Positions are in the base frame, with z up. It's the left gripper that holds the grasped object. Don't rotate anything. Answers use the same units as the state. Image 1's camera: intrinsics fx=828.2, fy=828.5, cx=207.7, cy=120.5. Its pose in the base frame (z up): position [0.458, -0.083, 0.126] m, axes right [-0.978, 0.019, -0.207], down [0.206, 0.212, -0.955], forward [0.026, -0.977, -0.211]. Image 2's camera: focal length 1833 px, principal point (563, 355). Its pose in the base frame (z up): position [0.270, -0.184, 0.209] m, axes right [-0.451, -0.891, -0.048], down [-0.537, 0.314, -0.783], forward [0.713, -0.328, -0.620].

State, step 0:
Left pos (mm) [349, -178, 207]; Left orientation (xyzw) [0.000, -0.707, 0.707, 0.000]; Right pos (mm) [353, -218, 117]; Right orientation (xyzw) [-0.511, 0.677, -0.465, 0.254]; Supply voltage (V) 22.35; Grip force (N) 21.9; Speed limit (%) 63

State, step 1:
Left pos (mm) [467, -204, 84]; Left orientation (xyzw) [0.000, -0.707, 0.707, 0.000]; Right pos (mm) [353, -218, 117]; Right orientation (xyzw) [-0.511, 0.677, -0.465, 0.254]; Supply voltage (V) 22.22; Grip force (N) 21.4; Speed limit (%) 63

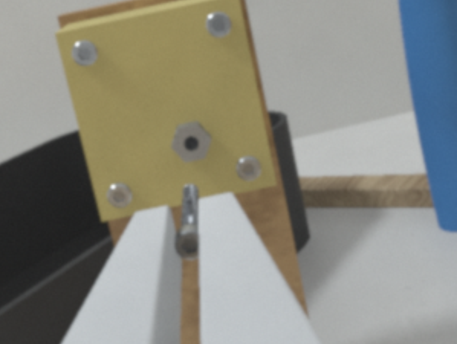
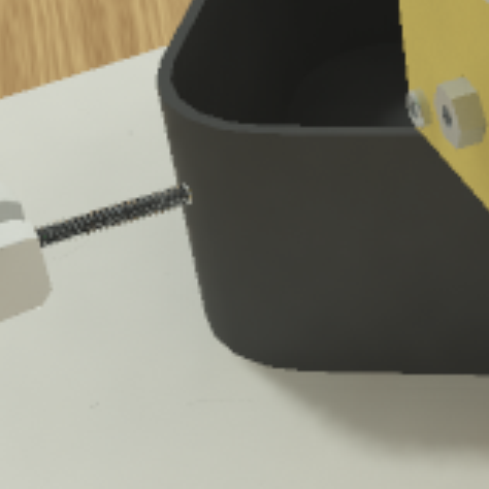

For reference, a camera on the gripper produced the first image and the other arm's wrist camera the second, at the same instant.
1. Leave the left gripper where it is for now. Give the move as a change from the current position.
[0, 0, 0]
